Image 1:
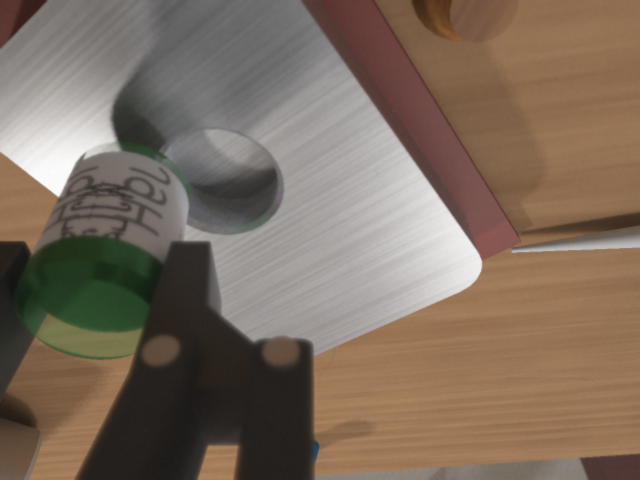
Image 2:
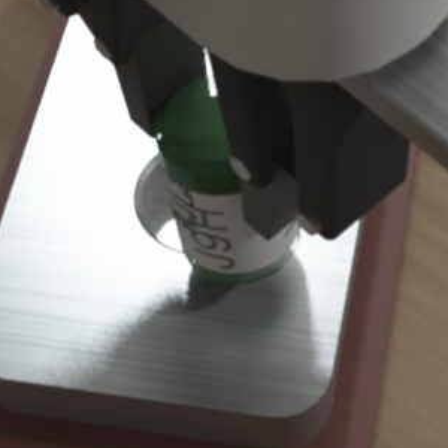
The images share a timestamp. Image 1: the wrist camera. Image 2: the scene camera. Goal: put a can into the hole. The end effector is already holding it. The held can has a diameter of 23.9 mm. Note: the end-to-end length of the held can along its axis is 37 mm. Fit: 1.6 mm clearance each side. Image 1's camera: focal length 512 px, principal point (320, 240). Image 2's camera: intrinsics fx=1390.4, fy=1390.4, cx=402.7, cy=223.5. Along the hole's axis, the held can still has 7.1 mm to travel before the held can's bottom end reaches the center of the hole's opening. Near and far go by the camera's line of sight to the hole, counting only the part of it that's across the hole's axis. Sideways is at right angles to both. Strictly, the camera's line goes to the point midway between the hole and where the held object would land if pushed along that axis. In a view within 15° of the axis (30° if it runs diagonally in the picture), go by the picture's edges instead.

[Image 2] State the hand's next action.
Swing the can's back end 2.7° right and 5.0° toward the camera, pivoting on its leading end. Shift the can 6.3 mm left and 16.1 mm away from the camera. Then slide it straight in.
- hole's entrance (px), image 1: (218, 185)
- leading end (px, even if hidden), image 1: (132, 185)
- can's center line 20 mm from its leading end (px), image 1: (114, 249)
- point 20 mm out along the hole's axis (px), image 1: (203, 242)
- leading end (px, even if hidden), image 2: (241, 239)
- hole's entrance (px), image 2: (205, 194)
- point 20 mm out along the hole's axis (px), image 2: (197, 139)
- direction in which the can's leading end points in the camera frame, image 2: [0.01, 0.59, 0.81]
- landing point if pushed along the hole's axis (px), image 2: (243, 257)
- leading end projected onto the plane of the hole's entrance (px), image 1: (141, 167)
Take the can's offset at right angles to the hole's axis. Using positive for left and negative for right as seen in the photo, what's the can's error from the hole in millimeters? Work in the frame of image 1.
+17.0 mm
